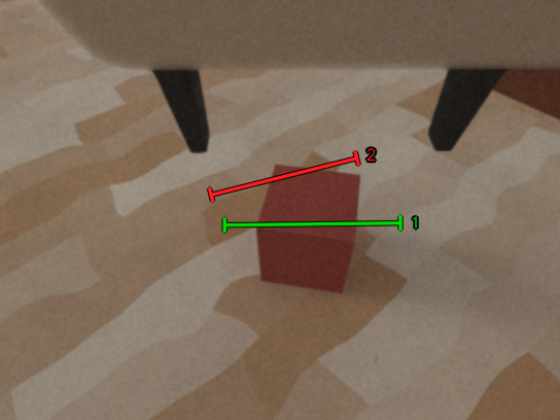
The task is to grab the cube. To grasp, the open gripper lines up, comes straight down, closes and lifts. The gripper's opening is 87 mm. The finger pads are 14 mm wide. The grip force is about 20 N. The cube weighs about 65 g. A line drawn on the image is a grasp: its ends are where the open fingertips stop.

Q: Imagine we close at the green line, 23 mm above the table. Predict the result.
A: It's held firmly, and lifts cleanly.
